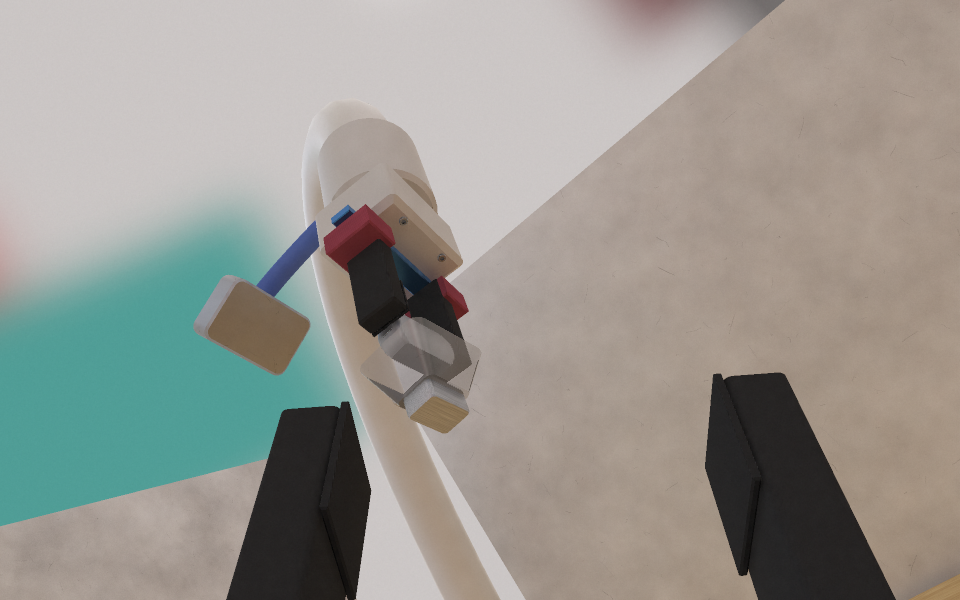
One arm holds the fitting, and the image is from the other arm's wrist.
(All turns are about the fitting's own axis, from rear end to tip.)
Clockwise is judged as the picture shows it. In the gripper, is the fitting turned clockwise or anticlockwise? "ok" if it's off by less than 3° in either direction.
Anticlockwise
